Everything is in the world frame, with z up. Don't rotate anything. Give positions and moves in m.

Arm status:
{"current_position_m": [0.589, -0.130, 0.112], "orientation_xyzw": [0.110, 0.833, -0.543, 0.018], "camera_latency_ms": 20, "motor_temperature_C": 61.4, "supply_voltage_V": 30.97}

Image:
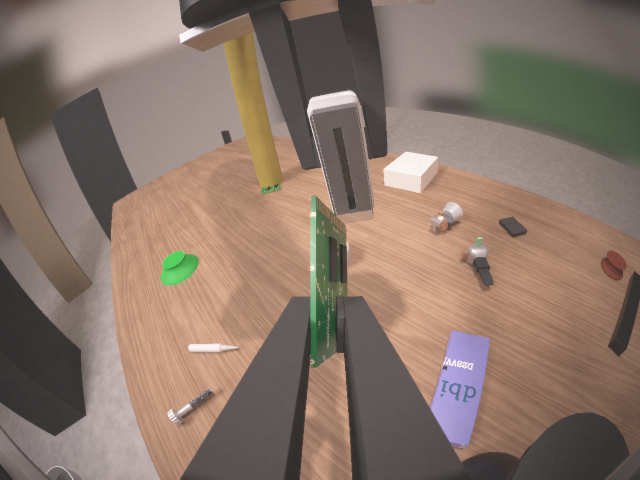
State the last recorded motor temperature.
61.4 C
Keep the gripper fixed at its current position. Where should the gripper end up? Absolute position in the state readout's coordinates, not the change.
[0.589, -0.130, 0.112]
